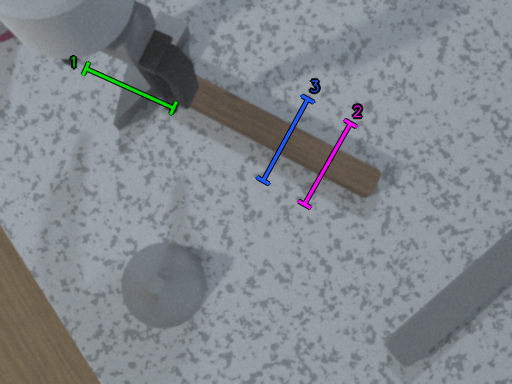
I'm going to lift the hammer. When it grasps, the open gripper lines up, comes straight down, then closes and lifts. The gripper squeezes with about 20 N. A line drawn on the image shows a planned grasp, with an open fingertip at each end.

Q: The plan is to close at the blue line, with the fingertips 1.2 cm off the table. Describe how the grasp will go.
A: It swings in the fingers, since they grip too far from its center of mass.
